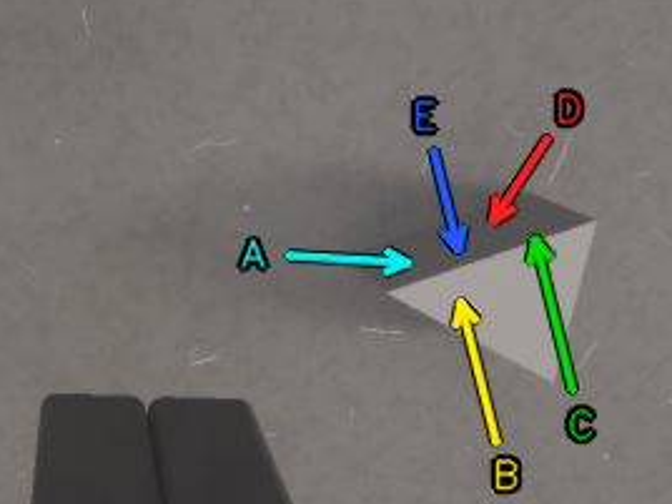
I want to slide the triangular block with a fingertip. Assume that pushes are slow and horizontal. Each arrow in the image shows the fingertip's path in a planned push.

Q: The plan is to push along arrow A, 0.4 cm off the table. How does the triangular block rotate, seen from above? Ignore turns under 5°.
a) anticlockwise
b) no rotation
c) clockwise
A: b
